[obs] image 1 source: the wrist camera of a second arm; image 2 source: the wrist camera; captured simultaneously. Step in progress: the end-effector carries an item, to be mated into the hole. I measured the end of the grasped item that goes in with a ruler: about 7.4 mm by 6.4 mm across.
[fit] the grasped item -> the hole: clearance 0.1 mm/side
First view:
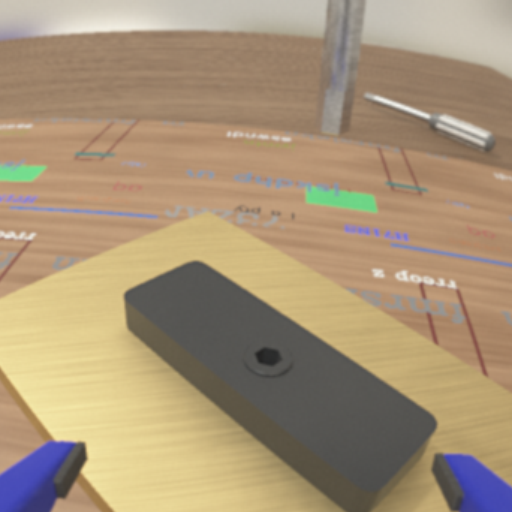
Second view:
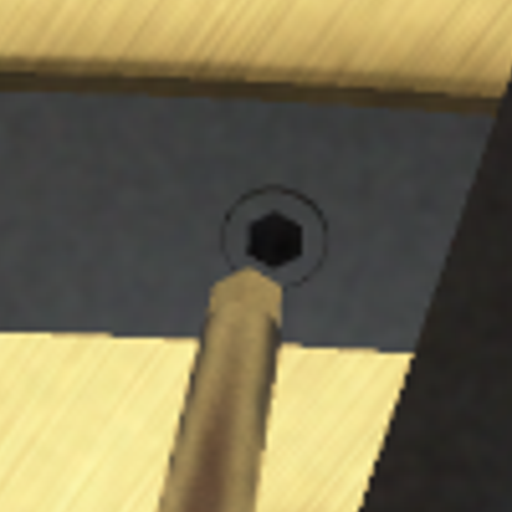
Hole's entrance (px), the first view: x=268, y=356
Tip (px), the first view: x=331, y=130
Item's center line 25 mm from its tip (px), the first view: x=345, y=16
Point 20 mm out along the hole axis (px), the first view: x=276, y=295
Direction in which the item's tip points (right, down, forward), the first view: [-0.04, 0.73, 0.69]
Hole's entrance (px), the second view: x=274, y=240
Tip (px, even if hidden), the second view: x=248, y=302
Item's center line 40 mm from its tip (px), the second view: x=213, y=476
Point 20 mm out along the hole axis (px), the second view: x=264, y=288
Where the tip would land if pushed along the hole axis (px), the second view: x=282, y=154
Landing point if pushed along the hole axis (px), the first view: x=297, y=339
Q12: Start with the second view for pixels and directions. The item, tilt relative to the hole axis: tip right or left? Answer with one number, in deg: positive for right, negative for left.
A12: -1
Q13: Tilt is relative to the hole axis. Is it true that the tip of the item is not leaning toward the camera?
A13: No
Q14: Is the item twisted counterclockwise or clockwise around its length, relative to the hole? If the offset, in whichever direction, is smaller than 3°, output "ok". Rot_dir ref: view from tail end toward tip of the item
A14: ok
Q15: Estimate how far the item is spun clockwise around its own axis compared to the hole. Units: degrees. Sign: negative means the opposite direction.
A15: 0
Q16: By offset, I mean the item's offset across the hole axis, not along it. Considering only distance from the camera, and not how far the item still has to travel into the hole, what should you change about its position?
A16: Move it farther from the camera
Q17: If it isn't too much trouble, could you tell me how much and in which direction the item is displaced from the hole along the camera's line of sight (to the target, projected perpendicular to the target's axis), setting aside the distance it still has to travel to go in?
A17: 11.1 mm toward the camera
